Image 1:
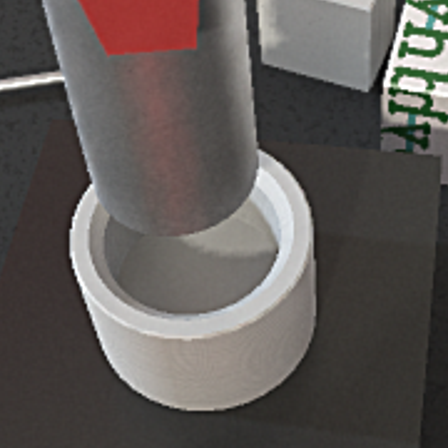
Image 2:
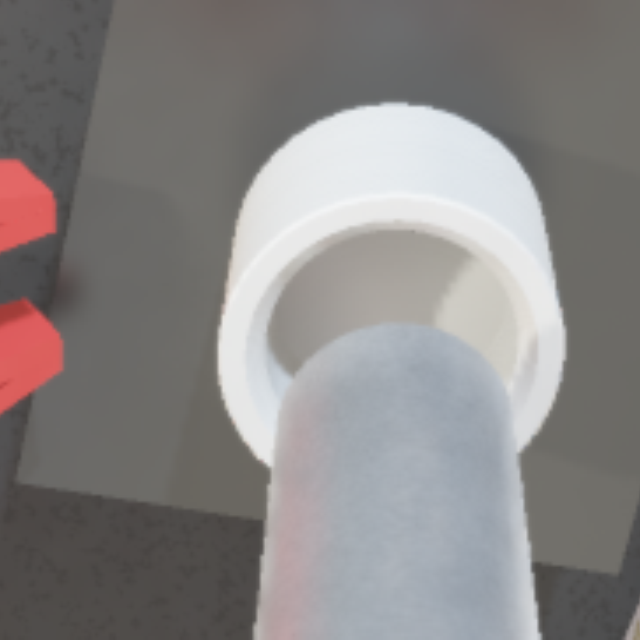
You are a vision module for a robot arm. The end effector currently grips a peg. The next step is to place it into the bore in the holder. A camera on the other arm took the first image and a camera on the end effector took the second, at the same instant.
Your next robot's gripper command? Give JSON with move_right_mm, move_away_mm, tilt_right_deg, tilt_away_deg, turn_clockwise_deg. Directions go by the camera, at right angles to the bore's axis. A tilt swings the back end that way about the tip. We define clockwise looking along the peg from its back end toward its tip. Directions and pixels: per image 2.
{"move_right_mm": -0.1, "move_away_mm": 0.5, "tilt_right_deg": 0, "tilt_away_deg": 0, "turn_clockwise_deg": 0}
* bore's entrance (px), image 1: (190, 229)
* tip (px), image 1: (174, 165)
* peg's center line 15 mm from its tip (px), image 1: (162, 98)
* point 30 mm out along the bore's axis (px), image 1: (167, 104)
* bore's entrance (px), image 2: (392, 356)
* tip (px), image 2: (395, 432)
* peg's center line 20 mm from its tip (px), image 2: (396, 550)
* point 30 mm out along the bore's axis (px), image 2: (395, 515)
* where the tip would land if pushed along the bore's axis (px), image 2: (394, 351)
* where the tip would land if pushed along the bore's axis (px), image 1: (186, 229)
